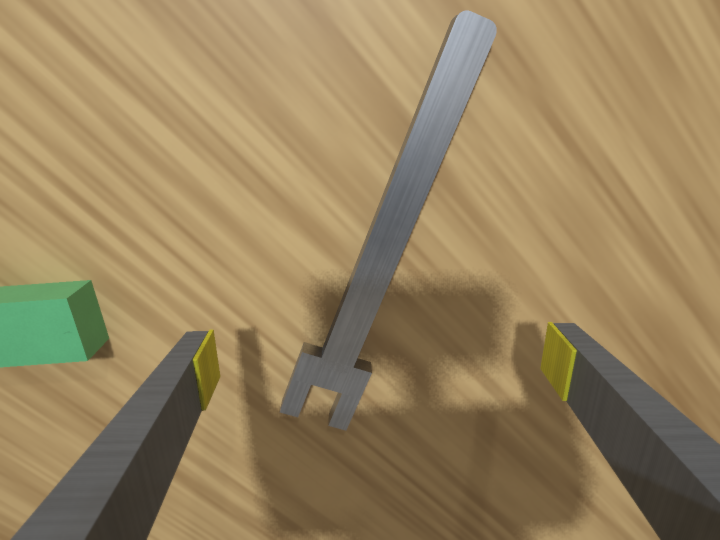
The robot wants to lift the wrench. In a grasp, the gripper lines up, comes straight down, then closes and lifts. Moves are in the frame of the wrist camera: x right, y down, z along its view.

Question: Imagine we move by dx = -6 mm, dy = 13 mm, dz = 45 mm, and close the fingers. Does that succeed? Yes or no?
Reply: Yes
